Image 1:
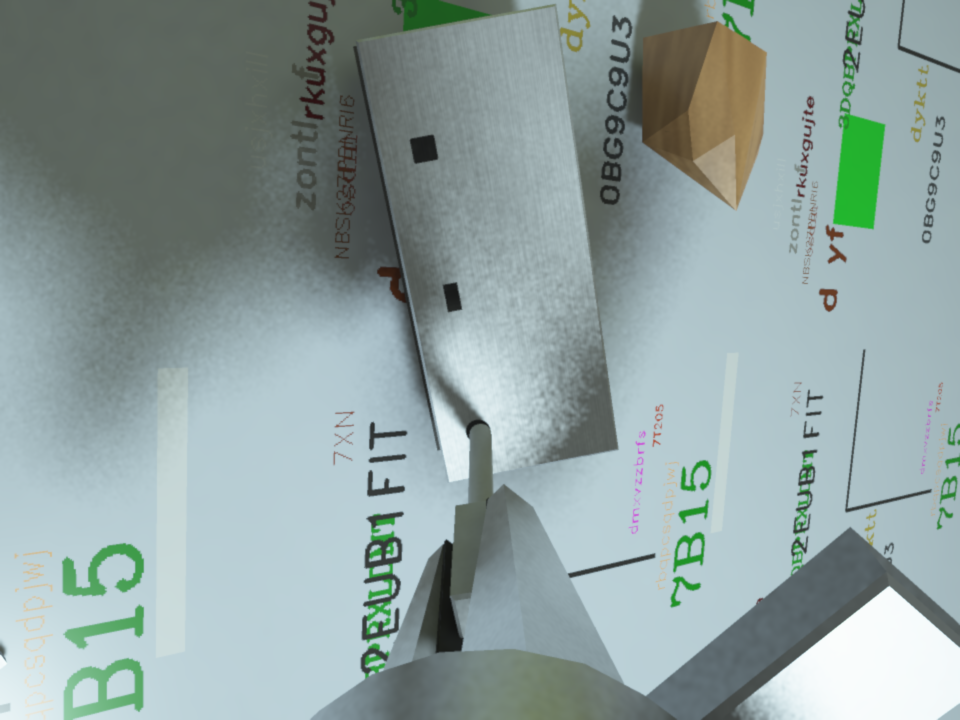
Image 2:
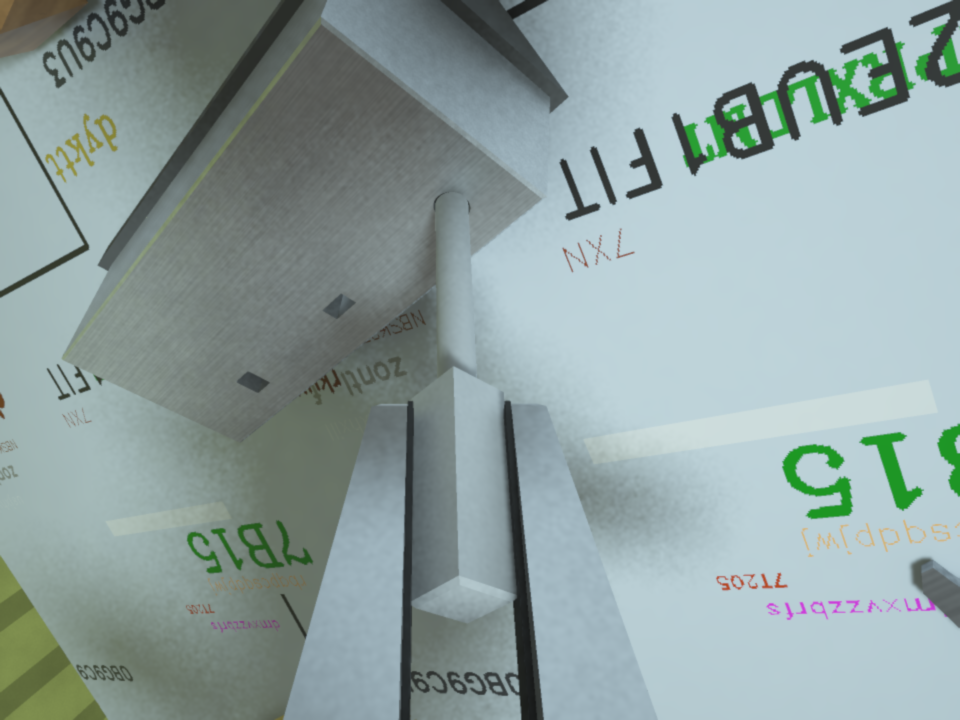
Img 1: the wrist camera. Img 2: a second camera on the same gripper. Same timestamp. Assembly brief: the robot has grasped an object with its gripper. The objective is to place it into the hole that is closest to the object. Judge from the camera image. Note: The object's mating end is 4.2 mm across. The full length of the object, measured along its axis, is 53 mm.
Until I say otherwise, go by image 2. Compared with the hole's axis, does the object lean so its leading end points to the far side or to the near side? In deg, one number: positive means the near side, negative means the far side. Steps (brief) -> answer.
If it were straight, the object would be seen about 39° from end-on
It's seen about 39° from end-on
Its rear end leans 39 - 39 = 0°
=> 0

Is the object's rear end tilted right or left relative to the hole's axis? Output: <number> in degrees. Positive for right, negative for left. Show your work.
Leading end at (451, 205)
50 mm back along its center line: (462, 573)
If it were straight, that would be at (397, 572)
The difference has a component of 64.1 px right
At about 11.48 px/mm, that's 64.1 / 11.48 = 5.6 mm
Its rear end leans asin(5.6 / 50) = 6° that way, so its leading end points left
=> 6

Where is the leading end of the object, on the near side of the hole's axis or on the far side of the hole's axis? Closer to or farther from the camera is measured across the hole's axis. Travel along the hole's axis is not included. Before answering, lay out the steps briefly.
Image 2: leading end at (451, 205), hole at (451, 207)
Image 1: leading end at (480, 434), hole at (478, 431)
Let g be the gap along the axis, d the offset away from image 2's camera, and s the offset to the right in image 2
s ≈ 0.0 mm
In image 2 it looks -0.2 mm out along the axis: 0.64 g + 0.77 d = -0.2
In image 1 it looks 0.6 mm out along the axis: 0.36 g - 0.78 d + 0.51 s = 0.6
Solving: g = 0.4 mm, d = -0.6 mm
=> Near side

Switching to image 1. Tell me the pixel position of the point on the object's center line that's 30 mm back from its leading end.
(480, 519)

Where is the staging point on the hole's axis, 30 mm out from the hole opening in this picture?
(491, 499)

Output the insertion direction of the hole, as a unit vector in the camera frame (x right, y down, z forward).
[-0.07, -0.26, 0.96]

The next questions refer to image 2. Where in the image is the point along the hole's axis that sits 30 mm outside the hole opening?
(424, 391)

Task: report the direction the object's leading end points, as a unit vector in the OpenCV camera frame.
[-0.04, -0.77, 0.64]

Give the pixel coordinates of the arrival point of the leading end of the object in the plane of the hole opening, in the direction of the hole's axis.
(452, 203)

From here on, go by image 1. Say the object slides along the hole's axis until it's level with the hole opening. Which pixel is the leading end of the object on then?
(480, 433)

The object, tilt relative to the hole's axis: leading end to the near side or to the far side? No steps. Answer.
Near side

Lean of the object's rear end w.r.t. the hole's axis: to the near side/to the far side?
Far side

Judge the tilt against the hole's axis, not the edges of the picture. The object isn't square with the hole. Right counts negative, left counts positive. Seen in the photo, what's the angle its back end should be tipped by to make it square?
-5°
